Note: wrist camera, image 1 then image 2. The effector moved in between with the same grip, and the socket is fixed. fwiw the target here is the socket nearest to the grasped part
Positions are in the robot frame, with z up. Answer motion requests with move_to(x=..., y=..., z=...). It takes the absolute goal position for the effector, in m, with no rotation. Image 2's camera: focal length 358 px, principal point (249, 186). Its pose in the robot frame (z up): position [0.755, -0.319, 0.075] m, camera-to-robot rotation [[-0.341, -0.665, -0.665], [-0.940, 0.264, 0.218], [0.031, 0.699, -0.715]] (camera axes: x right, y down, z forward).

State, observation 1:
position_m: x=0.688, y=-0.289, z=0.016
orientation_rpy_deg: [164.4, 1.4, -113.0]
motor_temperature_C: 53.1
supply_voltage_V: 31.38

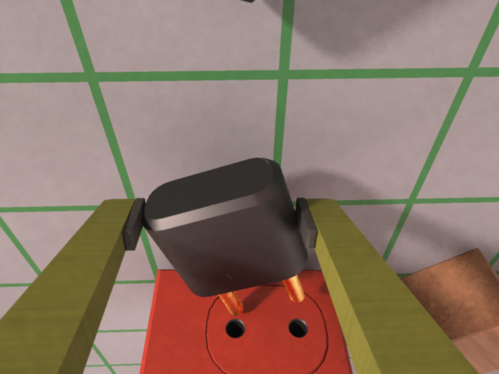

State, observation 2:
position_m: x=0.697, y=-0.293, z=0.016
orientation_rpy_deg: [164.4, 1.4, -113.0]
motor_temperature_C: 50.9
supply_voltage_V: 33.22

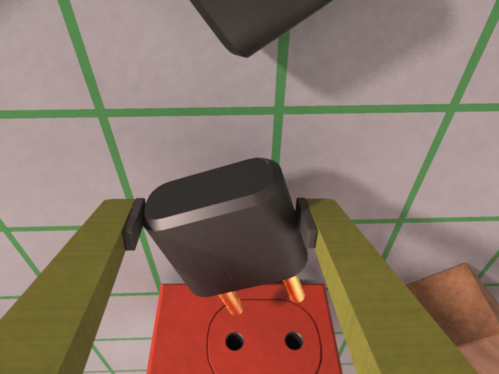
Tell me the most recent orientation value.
[164.4, 1.4, -113.0]
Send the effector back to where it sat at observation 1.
move_to(x=0.688, y=-0.289, z=0.016)
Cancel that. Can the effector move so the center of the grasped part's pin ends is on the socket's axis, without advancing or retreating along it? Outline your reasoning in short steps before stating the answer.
Now at x=0.697, y=-0.293, z=0.016
Move by x=0.000, y=0.000, z=0.005
x: 0.697 + 0.000 = 0.697
y: -0.293 + 0.000 = -0.293
z: 0.016 + 0.005 = 0.021
=> move_to(x=0.697, y=-0.293, z=0.021)
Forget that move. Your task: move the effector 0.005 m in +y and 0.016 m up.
move_to(x=0.697, y=-0.288, z=0.032)
